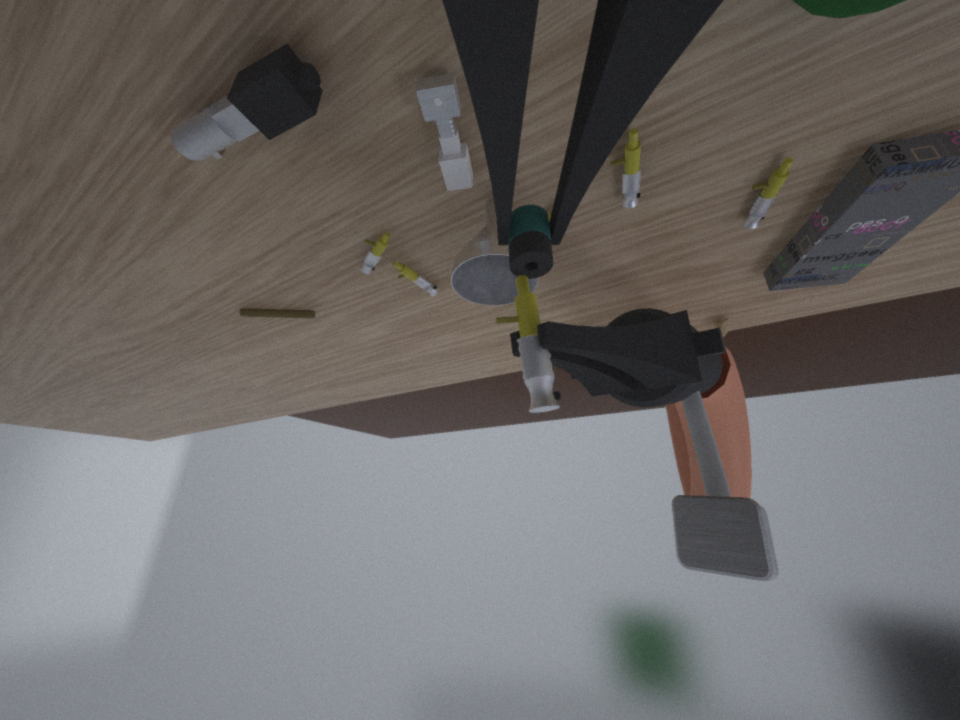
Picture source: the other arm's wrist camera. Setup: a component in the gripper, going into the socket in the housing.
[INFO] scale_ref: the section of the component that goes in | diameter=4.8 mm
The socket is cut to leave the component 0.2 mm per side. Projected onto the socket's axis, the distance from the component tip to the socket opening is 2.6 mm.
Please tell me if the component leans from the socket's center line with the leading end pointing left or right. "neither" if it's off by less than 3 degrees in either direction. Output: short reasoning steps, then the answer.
Leading end at [521, 278]
50 mm back along its center line: [542, 400]
If it were straight, that would be at [529, 399]
The difference has a component of 13.0 px right
At about 2.9 px/mm, that's 13.0 / 2.9 = 4.5 mm
Its tail end leans asin(4.5 / 50) = 5° that way, so its leading end points left
Final answer: left

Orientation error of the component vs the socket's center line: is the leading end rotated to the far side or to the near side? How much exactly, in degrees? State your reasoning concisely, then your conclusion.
If it were straight, the component would be seen about 55° from end-on
It's seen about 59° from end-on
Its tail end leans 59 - 55 = 4° to the far side, so its leading end points to the near side
Final answer: 4 degrees to the near side

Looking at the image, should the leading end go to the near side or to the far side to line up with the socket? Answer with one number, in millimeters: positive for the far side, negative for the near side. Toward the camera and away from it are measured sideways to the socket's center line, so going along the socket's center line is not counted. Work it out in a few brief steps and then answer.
Leading end at [521, 278], socket at [531, 266]
Gap along the axis ≈ 2.6 mm
Pushed straight in, it lands at [521, 272]
Its miss has a component of 5.2 px to the far side
Scale that way ≈ 1.54 px/mm
Offset = 5.2 / 1.54 = 3.4 mm
Final answer: -3.4

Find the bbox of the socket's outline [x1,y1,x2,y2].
[524, 262, 538, 270]

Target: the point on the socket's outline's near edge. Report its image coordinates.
[531, 262]

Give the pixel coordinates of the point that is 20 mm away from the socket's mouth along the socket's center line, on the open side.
[535, 311]

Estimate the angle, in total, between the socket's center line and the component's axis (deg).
7
